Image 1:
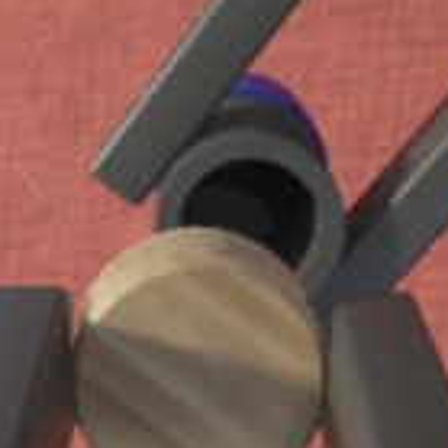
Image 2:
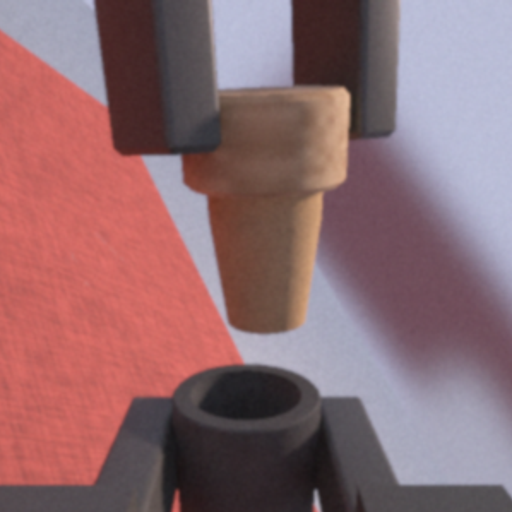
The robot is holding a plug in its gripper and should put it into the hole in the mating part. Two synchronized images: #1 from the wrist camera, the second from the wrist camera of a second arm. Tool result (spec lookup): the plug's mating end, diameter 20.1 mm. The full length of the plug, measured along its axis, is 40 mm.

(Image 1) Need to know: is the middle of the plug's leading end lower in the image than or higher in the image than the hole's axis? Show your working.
Leading end at (191,282), hole at (249,229)
Gap along the axis ≈ 11.6 mm
Pushed straight in, it lands at (191,260)
Its miss has a component of 30.8 px toward the bottom of the picture
Scale that way ≈ 6.65 px/mm
Offset = 30.8 / 6.65 = 4.6 mm
Final answer: lower
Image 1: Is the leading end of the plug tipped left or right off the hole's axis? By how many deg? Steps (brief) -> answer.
Leading end at (191,282)
30 mm back along its center line: (197,356)
If it were straight, that would be at (188,355)
The difference has a component of 9.3 px right
At about 8.75 px/mm, that's 9.3 / 8.75 = 1.1 mm
Its tail end leans asin(1.1 / 30) = 2° that way, so its leading end points left
Final answer: left, 2°
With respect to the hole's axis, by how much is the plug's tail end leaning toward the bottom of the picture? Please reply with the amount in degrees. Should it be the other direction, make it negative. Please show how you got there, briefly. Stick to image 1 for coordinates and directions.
Leading end at (191,282)
30 mm back along its center line: (197,356)
If it were straight, that would be at (188,355)
The difference has a component of 1.2 px toward the bottom of the picture
At about 8.31 px/mm, that's 1.2 / 8.31 = 0.1 mm
Its tail end leans asin(0.1 / 30) = 0° that way
Final answer: 0
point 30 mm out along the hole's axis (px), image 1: (258,287)
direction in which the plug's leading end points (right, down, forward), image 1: [-0.03, -0.32, 0.95]
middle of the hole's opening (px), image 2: (246,393)
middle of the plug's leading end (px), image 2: (266,319)
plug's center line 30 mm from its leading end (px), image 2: (263,153)
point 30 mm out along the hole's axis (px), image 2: (246,233)
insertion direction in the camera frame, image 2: [0.00, 0.88, 0.48]
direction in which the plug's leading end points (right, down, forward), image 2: [0.03, 0.87, 0.49]
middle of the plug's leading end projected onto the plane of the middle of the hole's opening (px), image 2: (265,373)
